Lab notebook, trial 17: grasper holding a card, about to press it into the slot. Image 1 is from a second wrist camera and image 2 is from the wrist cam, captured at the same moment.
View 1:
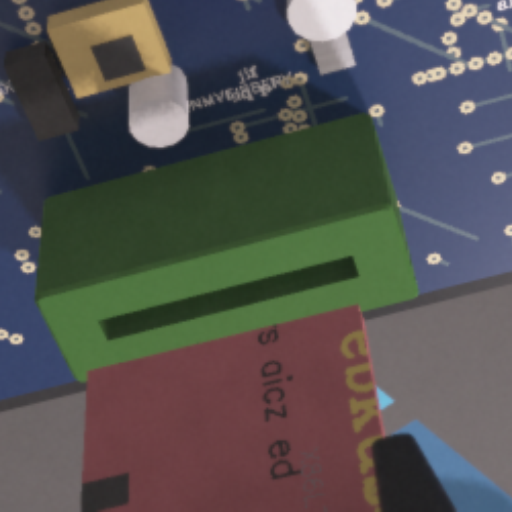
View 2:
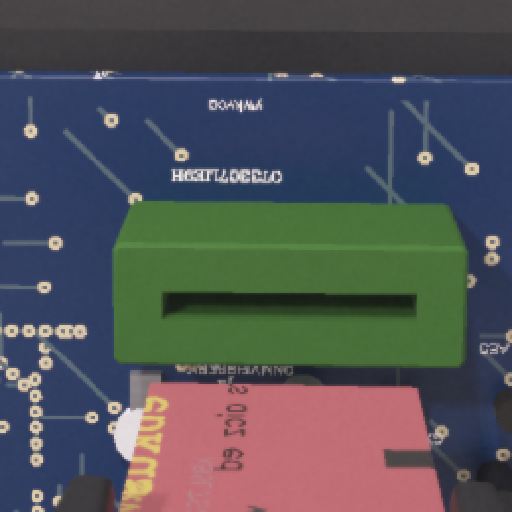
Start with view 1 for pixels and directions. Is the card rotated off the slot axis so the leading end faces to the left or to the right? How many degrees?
0°
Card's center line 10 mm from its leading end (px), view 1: (230, 439)
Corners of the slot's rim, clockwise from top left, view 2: (162, 292), (417, 294), (417, 322), (162, 319)
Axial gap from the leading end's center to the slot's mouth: 10 mm
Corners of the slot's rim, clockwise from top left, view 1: (97, 320), (352, 255), (359, 276), (107, 341)
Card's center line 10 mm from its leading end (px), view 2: (282, 449)
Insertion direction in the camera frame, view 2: [0.01, -0.13, 0.99]
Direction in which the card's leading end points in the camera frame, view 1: [-0.05, -0.51, 0.86]
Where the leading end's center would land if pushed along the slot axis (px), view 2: (284, 350)
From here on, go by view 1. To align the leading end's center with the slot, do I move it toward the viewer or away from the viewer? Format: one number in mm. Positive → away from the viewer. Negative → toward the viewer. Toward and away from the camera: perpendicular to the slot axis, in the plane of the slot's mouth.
4
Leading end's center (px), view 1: (224, 344)
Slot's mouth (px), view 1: (228, 298)
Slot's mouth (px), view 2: (289, 307)
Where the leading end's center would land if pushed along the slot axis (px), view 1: (219, 264)
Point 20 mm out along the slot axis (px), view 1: (240, 478)
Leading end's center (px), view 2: (283, 395)
